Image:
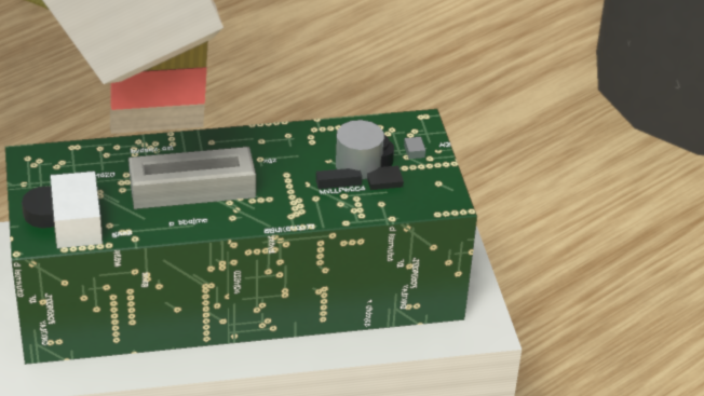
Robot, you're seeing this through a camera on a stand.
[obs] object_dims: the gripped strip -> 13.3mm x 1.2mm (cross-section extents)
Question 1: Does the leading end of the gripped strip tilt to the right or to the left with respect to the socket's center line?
Left
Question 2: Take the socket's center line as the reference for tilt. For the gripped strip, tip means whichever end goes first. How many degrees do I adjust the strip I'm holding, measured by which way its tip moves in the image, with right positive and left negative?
4°
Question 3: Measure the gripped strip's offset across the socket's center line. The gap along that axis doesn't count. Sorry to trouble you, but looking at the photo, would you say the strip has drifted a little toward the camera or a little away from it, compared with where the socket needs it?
toward
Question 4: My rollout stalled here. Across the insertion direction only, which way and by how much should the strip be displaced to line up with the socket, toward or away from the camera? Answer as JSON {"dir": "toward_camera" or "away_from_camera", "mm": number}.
{"dir": "away_from_camera", "mm": 10.5}
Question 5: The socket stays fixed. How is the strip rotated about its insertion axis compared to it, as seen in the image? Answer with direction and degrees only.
counterclockwise 4 degrees
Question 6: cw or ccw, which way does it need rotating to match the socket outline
cw
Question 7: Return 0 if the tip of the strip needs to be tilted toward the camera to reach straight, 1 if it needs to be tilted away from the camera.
1
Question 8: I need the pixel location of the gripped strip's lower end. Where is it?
x=156, y=128
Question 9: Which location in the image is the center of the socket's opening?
x=191, y=164
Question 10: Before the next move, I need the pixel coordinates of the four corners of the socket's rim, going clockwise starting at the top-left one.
x=143, y=163, x=237, y=154, x=240, y=165, x=145, y=173
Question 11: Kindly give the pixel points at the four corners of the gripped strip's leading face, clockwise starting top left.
x=110, y=128, x=201, y=122, x=203, y=127, x=111, y=133
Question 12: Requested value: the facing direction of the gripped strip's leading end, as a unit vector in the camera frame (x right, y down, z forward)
[-0.07, 0.78, 0.62]
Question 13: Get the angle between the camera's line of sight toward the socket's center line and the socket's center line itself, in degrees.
50
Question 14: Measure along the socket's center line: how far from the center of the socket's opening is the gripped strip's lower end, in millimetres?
15.6 mm
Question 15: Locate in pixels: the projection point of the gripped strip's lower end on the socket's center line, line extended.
x=189, y=82
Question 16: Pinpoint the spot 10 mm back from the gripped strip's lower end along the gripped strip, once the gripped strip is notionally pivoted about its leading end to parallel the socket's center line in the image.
x=154, y=71
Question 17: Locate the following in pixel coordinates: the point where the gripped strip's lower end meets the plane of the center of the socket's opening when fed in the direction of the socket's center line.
x=160, y=210
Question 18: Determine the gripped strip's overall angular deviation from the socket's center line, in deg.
5
